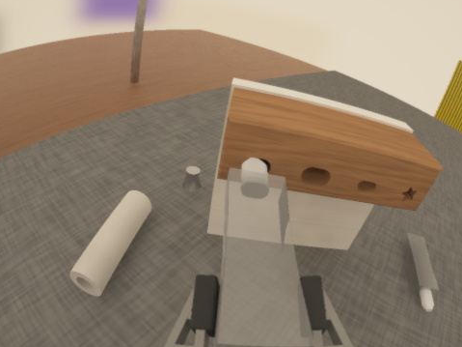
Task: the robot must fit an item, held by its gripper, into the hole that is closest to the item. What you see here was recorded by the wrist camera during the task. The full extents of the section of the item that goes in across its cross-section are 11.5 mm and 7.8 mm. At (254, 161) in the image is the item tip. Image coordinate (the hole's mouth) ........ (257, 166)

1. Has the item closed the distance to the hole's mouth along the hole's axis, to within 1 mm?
yes
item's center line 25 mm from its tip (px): (255, 194)
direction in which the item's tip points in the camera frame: [-0.08, -0.59, 0.80]
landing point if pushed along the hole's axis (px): (254, 161)
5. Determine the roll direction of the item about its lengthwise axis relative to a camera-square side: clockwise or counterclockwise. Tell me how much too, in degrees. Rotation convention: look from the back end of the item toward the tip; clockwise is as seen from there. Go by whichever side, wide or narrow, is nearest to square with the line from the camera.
13.2° clockwise
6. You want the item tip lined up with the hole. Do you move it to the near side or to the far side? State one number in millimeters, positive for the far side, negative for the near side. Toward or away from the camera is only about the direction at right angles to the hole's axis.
+2.9
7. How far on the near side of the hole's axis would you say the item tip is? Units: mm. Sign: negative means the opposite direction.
+2.9
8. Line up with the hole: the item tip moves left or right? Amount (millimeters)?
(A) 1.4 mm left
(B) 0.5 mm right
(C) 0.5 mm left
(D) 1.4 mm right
D
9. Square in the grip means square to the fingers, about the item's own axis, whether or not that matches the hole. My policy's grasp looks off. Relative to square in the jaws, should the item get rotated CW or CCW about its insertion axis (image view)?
CCW
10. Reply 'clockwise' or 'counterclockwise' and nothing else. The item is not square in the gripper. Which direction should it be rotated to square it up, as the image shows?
counterclockwise
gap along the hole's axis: 0.2 mm
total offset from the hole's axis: 3.2 mm
